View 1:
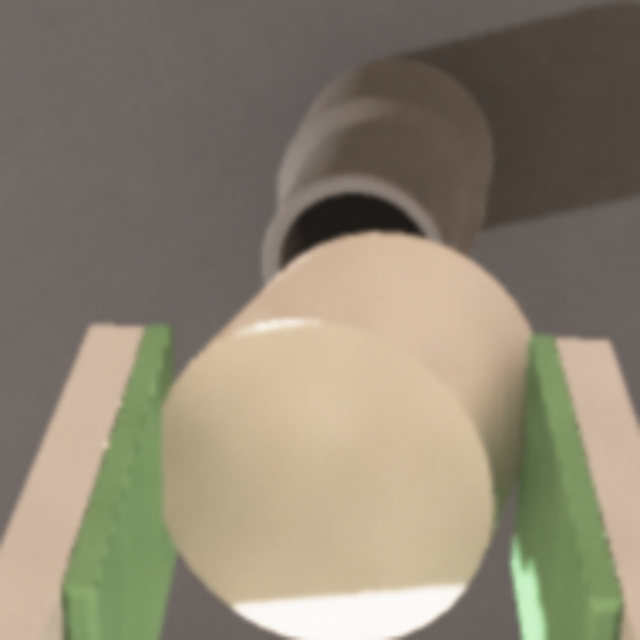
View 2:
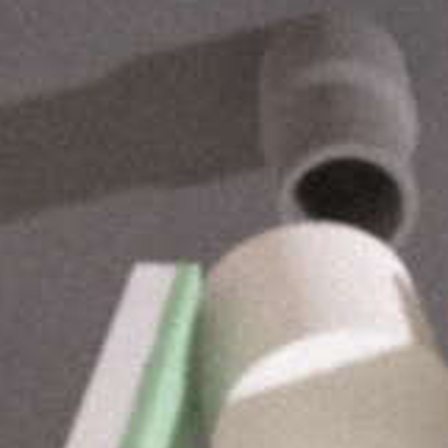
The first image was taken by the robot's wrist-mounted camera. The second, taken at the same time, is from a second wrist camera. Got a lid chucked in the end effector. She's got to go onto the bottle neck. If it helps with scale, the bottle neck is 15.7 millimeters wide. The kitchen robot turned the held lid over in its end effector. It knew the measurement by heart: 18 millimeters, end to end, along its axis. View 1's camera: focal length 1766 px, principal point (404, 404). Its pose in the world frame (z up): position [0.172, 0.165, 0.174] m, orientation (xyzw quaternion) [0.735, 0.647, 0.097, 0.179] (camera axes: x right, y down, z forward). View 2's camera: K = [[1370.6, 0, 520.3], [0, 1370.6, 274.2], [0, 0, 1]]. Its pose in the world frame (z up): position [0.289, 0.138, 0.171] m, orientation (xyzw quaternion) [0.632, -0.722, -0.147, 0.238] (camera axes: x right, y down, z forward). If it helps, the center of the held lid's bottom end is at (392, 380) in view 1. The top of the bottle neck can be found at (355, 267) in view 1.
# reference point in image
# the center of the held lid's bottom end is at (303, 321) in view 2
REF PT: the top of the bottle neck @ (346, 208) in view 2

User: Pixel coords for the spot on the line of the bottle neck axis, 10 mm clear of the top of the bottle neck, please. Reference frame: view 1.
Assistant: (341, 308)

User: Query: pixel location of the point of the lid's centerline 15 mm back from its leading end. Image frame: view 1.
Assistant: (333, 465)

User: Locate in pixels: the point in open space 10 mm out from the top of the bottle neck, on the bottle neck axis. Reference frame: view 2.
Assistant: (351, 253)

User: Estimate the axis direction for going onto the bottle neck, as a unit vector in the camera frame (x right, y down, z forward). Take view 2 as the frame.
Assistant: [-0.16, -0.51, 0.84]

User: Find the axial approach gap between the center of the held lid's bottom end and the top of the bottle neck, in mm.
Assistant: 23 mm

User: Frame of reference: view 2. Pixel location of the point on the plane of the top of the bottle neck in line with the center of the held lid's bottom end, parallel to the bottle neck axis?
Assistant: (298, 206)

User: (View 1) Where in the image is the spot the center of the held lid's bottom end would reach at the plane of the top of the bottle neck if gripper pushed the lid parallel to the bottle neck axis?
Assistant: (419, 273)

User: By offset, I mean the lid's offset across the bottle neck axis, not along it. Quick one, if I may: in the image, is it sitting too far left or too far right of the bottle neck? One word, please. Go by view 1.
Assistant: right

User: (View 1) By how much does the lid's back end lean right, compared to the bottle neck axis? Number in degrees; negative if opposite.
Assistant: -9

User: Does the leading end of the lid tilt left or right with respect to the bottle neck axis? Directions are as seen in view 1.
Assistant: right

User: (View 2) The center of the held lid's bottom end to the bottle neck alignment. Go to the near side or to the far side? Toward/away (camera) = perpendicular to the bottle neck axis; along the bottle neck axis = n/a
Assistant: far side

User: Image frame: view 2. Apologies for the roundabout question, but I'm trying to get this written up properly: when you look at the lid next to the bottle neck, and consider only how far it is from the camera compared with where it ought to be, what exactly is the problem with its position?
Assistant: It's too close to the camera

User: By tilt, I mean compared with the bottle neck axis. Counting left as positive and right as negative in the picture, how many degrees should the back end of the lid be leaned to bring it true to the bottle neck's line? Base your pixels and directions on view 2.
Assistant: 9°

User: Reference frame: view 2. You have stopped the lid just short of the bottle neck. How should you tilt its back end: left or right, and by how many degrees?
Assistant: Left, 9°
